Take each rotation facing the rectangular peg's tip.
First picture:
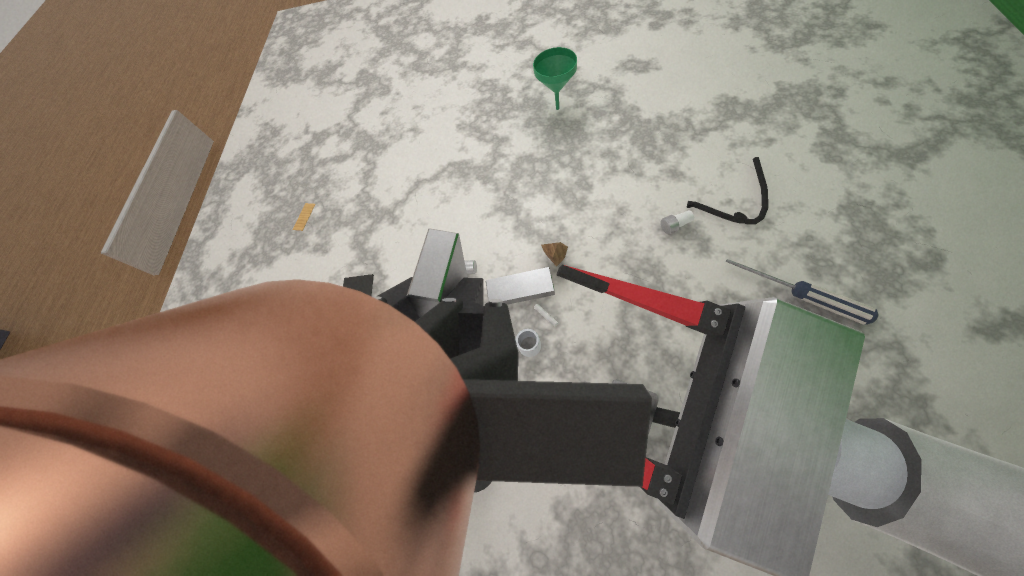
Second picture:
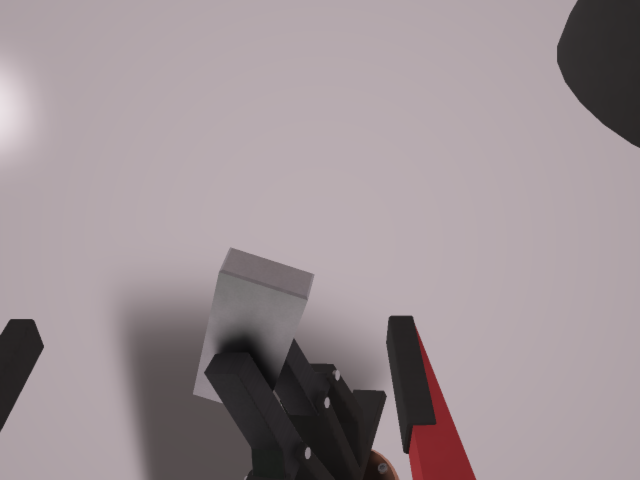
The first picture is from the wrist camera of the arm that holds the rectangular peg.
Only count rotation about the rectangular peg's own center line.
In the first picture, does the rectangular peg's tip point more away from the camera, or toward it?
Away
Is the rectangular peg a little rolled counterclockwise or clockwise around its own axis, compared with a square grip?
Counterclockwise
